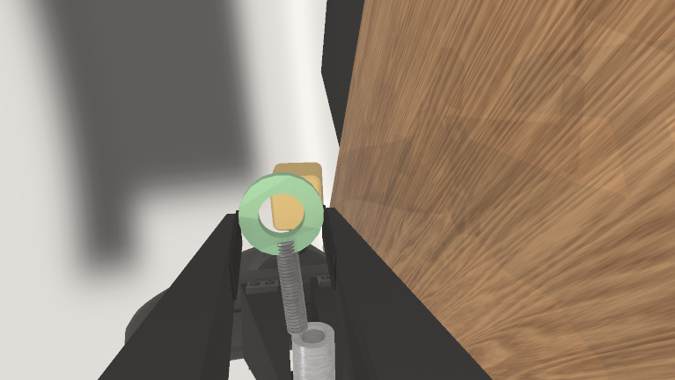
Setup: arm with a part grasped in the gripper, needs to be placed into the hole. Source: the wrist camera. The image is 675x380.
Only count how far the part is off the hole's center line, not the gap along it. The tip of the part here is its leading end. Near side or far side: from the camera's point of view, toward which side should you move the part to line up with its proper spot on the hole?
Far side
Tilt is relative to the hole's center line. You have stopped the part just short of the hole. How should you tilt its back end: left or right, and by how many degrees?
Right, 5°
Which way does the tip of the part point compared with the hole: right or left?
Right
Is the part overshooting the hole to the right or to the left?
left
